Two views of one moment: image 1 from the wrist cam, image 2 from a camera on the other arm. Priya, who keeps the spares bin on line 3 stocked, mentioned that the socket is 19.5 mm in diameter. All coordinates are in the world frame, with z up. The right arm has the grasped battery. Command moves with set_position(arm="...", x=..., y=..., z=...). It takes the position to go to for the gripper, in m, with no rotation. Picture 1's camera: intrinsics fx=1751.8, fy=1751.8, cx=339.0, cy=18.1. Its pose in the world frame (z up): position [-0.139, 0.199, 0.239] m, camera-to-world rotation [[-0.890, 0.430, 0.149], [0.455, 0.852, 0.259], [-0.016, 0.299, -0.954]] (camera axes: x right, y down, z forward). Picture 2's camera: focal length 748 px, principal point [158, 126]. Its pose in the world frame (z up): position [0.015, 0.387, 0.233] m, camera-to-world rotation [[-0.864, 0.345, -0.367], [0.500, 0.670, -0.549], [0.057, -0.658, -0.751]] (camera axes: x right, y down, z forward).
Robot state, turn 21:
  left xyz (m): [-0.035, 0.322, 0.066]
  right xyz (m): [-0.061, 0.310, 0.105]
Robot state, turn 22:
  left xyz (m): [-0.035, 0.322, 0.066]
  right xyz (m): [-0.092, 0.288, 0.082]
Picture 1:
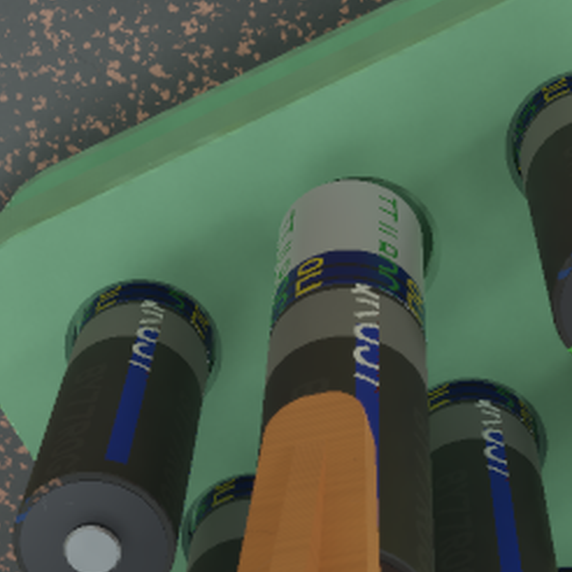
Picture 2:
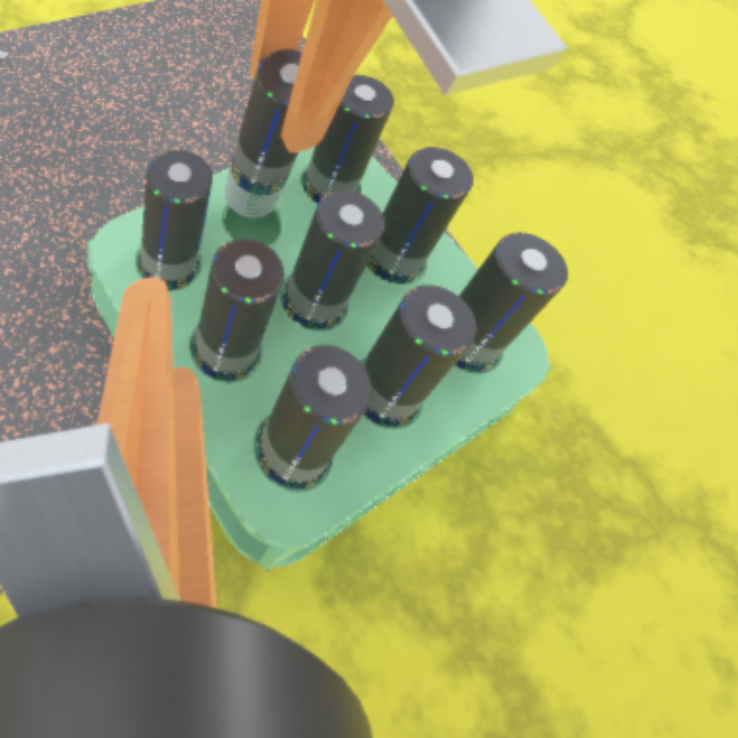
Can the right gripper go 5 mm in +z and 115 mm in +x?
set_position(arm="right", x=0.023, y=0.288, z=0.087)
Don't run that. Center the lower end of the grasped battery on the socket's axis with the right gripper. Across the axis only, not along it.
set_position(arm="right", x=-0.091, y=0.293, z=0.082)
